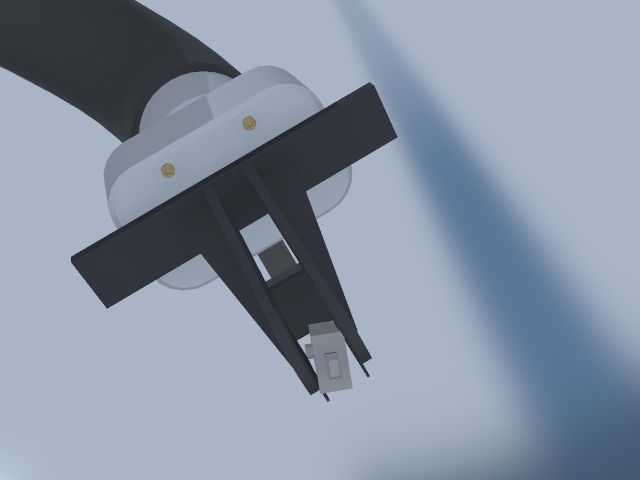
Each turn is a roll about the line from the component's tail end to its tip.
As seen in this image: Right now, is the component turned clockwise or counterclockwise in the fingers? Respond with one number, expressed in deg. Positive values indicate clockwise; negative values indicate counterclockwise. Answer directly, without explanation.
21

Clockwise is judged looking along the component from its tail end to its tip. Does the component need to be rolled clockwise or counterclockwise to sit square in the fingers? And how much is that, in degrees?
clockwise, 21 degrees

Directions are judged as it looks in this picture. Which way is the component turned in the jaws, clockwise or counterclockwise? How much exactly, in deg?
clockwise, 21 degrees

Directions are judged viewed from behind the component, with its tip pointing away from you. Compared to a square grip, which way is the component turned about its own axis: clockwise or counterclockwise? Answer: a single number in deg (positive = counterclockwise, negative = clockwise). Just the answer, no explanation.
21
